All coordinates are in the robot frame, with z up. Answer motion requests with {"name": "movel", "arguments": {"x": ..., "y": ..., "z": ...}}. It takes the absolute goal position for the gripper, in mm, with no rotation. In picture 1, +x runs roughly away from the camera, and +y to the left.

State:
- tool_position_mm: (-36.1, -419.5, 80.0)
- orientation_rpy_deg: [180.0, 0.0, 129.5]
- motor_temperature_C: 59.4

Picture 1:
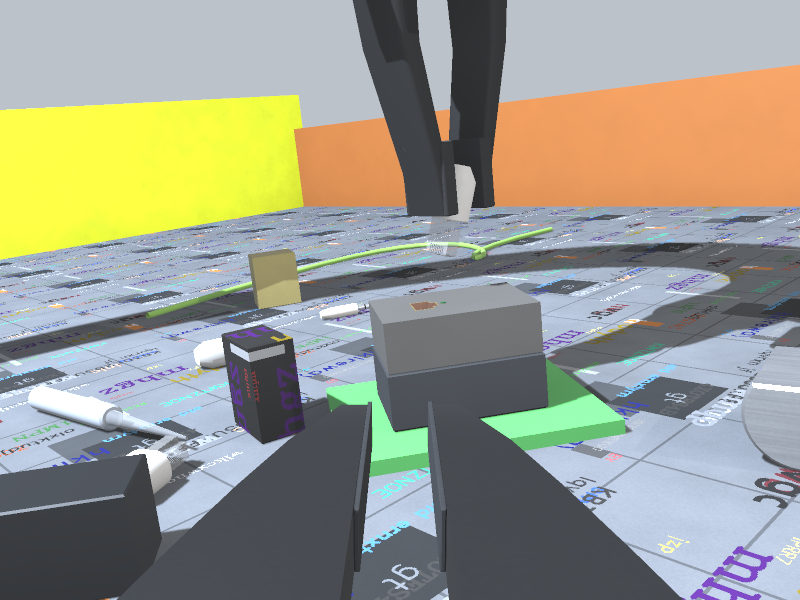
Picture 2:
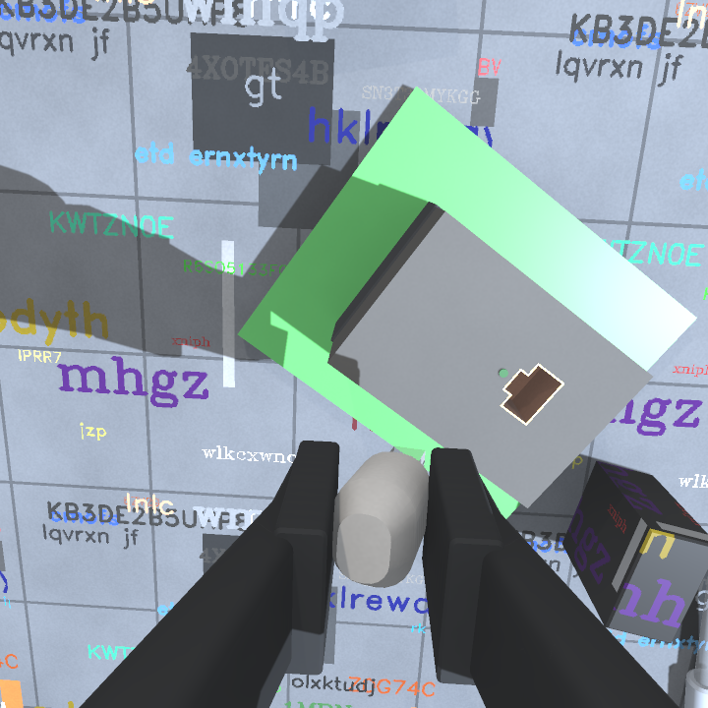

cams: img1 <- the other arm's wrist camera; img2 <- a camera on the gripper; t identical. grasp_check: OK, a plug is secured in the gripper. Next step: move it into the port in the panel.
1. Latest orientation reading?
[180.0, 0.0, 129.5]
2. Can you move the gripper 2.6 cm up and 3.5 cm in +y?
{"name": "movel", "arguments": {"x": -36.1, "y": -384.5, "z": 106.0}}
